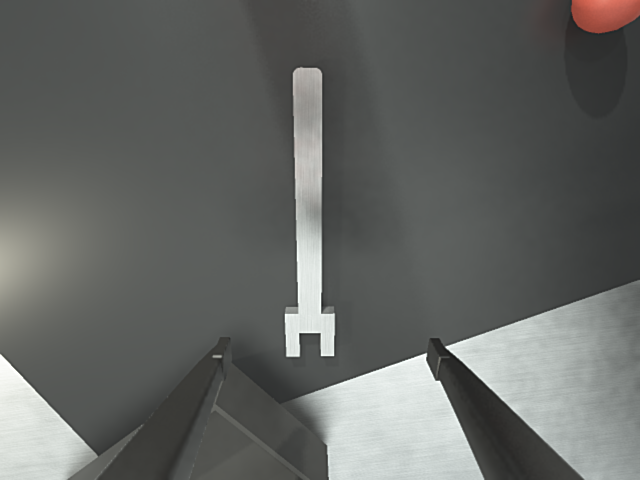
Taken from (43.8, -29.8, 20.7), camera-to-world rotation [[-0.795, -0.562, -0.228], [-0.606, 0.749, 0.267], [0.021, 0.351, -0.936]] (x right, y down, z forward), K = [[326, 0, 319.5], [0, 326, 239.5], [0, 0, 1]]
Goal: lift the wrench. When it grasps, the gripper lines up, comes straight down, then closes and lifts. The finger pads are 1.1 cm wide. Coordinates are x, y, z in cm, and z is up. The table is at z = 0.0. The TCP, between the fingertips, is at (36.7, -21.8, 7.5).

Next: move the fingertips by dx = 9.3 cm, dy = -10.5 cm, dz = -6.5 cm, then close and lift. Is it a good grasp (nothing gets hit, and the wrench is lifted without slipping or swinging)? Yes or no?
No

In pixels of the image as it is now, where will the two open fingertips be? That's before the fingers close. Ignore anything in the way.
(214, 48) and (397, 53)

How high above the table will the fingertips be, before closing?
1.0 cm

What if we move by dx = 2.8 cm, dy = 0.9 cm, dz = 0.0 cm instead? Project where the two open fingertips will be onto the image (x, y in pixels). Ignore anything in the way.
(170, 332) and (372, 333)

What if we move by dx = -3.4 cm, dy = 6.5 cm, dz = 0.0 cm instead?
(222, 452) and (391, 451)

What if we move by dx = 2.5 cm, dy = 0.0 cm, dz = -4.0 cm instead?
(211, 282) and (375, 283)
